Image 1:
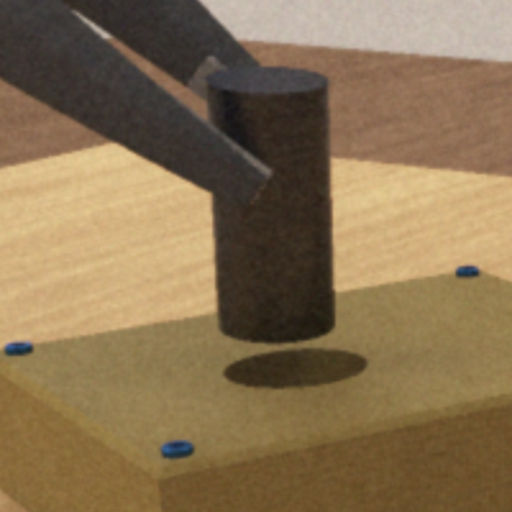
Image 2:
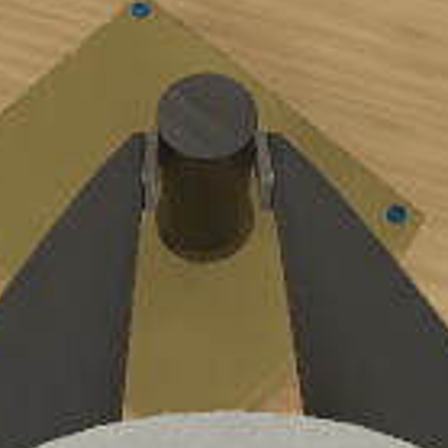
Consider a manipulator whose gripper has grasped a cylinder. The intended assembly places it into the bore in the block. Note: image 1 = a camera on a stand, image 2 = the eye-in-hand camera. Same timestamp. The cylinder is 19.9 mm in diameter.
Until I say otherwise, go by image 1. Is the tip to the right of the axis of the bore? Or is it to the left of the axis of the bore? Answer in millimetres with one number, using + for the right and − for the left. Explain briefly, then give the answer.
Tip at (277, 324), bore at (296, 367)
Gap along the axis ≈ 7.8 mm
Pushed straight in, it lands at (281, 367)
Its miss has a component of 15.1 px to the left
Scale that way ≈ 5.89 px/mm
Offset = 15.1 / 5.89 = 2.6 mm
Answer: -2.6
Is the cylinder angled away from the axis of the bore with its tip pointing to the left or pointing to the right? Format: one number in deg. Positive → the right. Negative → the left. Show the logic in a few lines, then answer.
Tip at (277, 324)
30 mm back along its center line: (270, 156)
If it were straight, that would be at (261, 153)
The difference has a component of 9.1 px to the right
At about 6.1 px/mm, that's 9.1 / 6.1 = 1.5 mm
Its top leans asin(1.5 / 30) = 3° that way, so its tip points to the left
Answer: -3
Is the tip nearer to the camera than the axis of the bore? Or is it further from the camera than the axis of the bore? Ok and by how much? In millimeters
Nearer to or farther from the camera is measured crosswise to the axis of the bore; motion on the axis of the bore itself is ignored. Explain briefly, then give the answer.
Image 1: tip at (277, 324), bore at (296, 367)
Image 2: tip at (204, 214), bore at (204, 216)
Let g be the gap along the axis, d the offset away from image 1's camera, and s the offset to the right in image 1
s ≈ -2.6 mm
In image 1 it looks 7.7 mm out along the axis: 0.96 g + 0.27 d = 7.7
In image 2 it looks 0.0 mm across the axis (right is positive): -0.95 d - 0.3 s = 0.0
Solving: g = 7.8 mm, d = 0.8 mm
Answer: 0.8 mm further
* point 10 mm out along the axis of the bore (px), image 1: (291, 312)
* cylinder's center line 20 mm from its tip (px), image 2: (205, 172)
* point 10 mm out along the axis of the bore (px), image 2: (203, 200)
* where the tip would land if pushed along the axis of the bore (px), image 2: (205, 226)
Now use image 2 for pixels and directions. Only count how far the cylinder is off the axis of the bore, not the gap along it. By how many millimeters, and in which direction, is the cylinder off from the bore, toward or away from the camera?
2.7 mm toward the camera
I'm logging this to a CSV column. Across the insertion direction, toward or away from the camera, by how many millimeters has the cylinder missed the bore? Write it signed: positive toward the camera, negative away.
2.7
